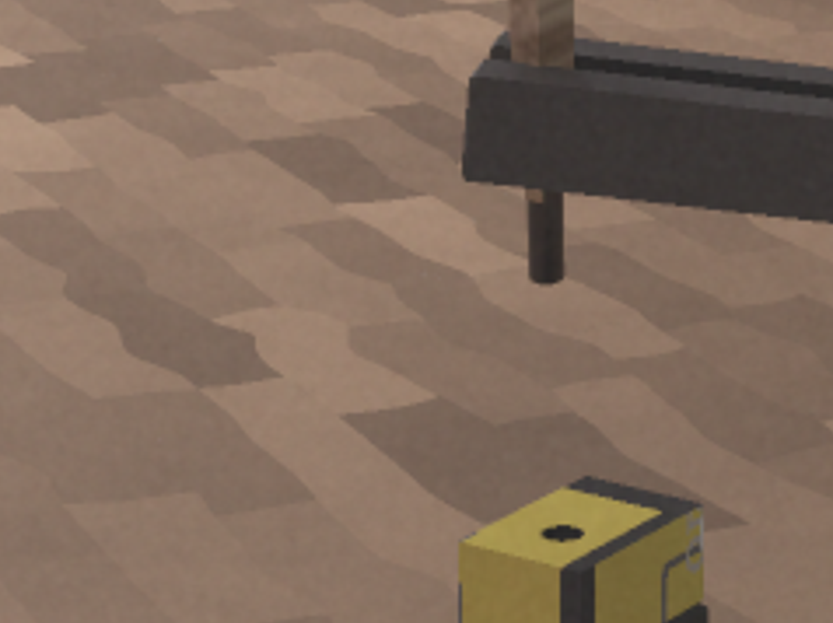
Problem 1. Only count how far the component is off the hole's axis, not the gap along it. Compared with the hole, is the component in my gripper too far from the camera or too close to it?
It's too far from the camera.

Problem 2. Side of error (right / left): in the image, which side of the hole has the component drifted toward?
Left

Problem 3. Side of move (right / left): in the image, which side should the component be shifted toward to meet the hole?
Right

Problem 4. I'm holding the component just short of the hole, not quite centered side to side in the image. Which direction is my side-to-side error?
Leftward.

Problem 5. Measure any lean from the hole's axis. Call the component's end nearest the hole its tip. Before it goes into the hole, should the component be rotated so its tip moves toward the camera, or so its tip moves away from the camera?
It should be rotated so its tip moves toward the camera.

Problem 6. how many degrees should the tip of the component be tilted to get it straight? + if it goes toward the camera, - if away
+8°

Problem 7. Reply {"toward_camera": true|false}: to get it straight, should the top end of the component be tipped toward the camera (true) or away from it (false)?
{"toward_camera": false}
